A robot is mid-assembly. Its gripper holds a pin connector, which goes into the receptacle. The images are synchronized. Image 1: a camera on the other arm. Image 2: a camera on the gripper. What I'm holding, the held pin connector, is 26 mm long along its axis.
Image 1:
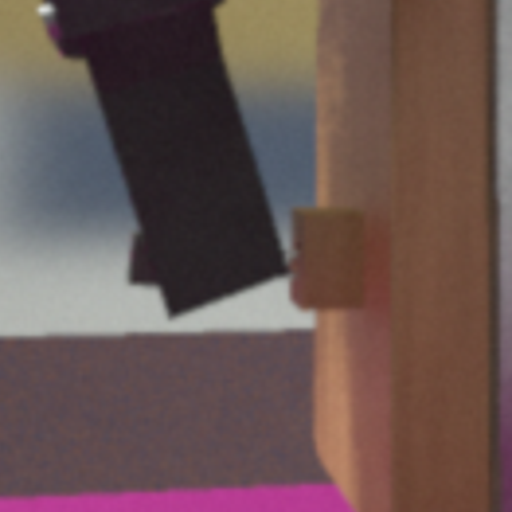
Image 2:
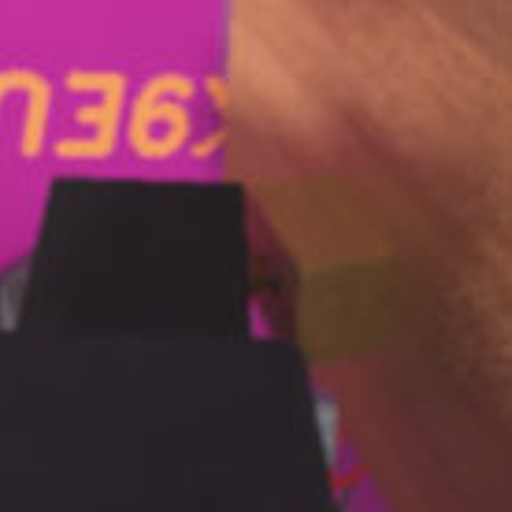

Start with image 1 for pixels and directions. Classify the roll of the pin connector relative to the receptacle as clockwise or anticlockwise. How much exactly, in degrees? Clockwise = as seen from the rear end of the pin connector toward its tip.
Unclear from this view: probably between 16 degrees clockwise and 16 degrees anticlockwise. A closer look or another angle would help.
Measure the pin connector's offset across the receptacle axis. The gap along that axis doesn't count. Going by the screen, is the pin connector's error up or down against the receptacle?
The error is down on the screen.
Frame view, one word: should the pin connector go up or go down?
up
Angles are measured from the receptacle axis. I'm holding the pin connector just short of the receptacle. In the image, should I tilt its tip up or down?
Up
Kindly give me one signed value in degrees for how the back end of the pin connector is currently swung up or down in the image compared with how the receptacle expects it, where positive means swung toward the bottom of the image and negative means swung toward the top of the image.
-5°
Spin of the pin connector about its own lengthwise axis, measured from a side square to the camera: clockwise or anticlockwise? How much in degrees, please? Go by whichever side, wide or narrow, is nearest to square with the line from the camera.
Unclear from this view: somewhere between 34 degrees clockwise and 29 degrees anticlockwise. I'd look again from closer, or from another side.
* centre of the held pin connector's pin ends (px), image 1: (294, 264)
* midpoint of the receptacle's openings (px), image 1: (296, 258)
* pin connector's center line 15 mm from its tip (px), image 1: (201, 260)
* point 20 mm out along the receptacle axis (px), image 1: (170, 262)
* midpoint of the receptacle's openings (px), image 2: (268, 274)
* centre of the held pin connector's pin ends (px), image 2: (261, 268)
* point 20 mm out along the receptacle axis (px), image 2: (73, 310)
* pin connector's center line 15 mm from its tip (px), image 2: (121, 302)
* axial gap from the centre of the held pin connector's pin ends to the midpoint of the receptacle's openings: 0.3 mm
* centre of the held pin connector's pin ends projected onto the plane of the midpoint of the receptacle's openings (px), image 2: (265, 268)
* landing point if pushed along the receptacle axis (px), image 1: (296, 264)
